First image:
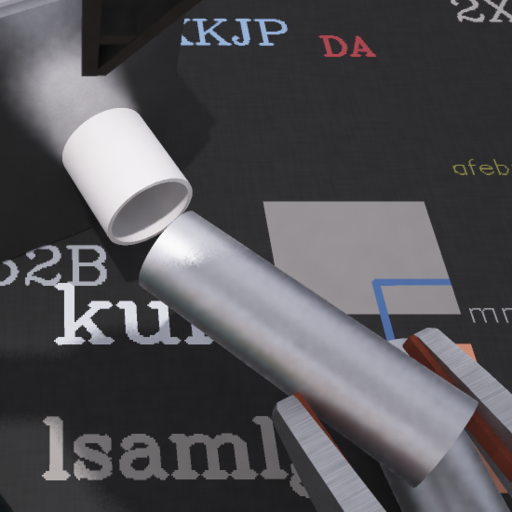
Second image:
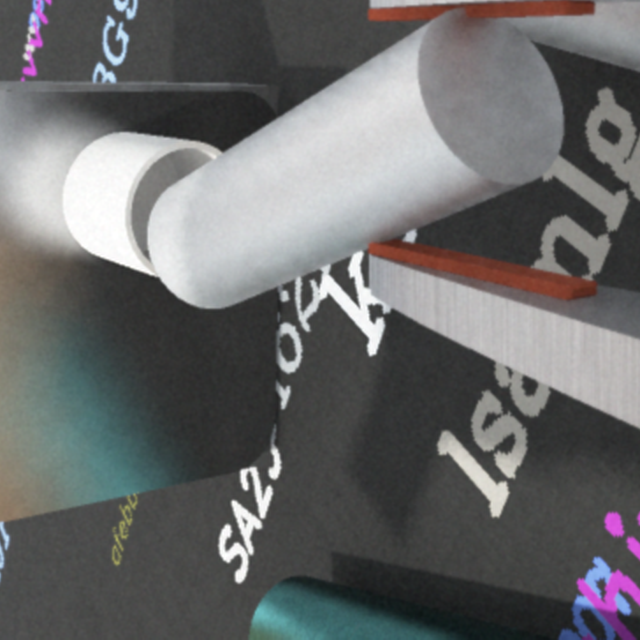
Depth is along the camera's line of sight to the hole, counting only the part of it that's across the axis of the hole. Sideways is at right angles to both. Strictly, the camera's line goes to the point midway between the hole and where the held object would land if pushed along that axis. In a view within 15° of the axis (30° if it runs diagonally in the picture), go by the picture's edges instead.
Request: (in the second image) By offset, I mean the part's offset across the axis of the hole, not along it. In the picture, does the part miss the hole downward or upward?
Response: It misses downward in the picture.
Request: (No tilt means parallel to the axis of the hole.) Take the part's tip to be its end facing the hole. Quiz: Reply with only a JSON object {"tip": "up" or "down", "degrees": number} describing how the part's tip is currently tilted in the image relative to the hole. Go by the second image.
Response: {"tip": "down", "degrees": 20}
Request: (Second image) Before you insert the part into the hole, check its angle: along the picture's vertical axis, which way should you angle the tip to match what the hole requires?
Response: Up
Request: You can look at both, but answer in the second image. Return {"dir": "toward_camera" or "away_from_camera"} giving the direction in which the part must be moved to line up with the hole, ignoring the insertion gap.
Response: {"dir": "away_from_camera"}
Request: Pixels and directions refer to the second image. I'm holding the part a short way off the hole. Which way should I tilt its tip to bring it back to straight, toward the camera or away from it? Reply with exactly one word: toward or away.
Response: toward
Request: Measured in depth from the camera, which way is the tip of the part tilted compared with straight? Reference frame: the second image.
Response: Away from the camera
